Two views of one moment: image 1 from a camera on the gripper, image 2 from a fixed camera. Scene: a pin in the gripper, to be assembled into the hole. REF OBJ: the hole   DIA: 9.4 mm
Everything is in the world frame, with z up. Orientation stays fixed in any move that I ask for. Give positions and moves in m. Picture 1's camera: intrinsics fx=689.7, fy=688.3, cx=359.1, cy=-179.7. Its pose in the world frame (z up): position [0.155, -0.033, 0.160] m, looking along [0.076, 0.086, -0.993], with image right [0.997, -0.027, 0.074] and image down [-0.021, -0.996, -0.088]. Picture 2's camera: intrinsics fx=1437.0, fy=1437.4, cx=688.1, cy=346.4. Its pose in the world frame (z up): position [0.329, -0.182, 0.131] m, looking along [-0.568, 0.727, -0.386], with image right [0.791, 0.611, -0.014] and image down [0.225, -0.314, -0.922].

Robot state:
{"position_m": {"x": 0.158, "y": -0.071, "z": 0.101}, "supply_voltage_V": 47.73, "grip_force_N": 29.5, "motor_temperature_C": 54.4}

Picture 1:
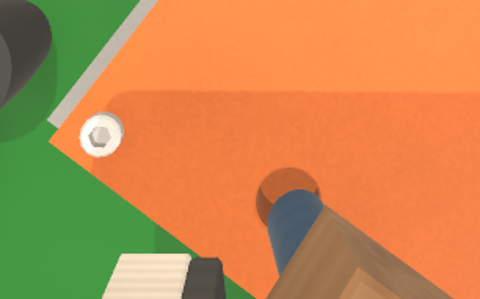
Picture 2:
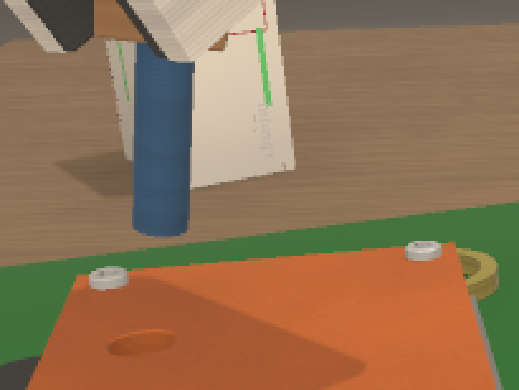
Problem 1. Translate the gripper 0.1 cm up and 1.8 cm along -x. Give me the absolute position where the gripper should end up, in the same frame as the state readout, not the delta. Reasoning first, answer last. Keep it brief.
Now at {"x": 0.158, "y": -0.071, "z": 0.101}
Move by {"x": -0.018, "y": 0.000, "z": 0.001}
x: 0.158 - 0.018 = 0.140
y: -0.071 + 0.000 = -0.071
z: 0.101 + 0.001 = 0.102
Answer: {"x": 0.140, "y": -0.071, "z": 0.102}
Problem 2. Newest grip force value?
29.5 N
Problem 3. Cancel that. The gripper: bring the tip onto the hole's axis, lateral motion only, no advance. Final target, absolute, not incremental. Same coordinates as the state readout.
{"x": 0.156, "y": -0.076, "z": 0.101}
